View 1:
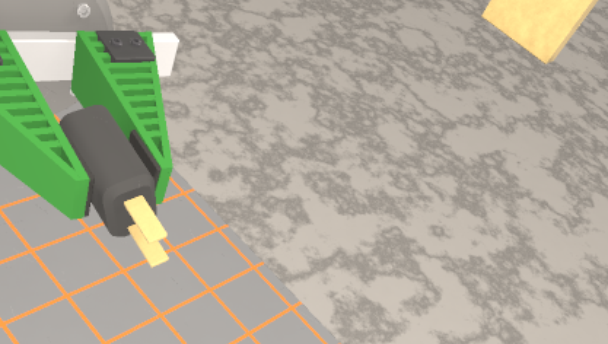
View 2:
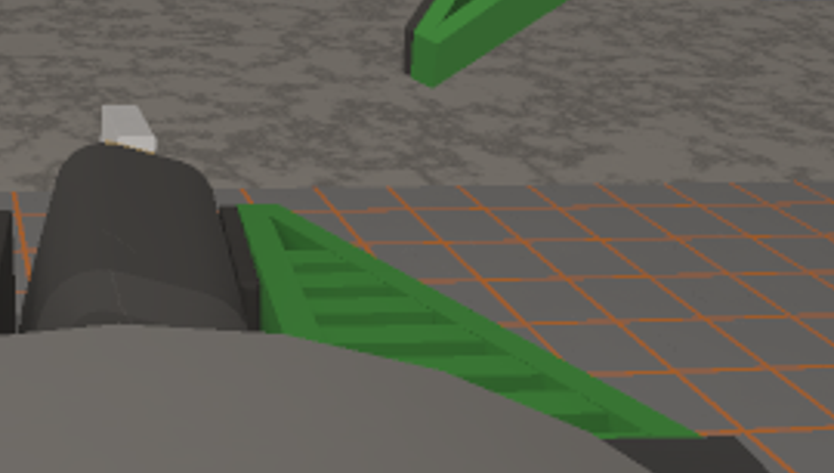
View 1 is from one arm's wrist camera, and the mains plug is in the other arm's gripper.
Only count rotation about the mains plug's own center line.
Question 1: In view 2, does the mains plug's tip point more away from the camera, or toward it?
away
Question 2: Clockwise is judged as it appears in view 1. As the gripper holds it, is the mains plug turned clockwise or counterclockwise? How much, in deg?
counterclockwise, 16°
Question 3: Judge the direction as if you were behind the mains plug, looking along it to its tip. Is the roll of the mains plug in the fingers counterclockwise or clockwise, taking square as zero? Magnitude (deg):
clockwise, 16°
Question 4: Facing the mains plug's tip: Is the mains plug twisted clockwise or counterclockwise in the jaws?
counterclockwise
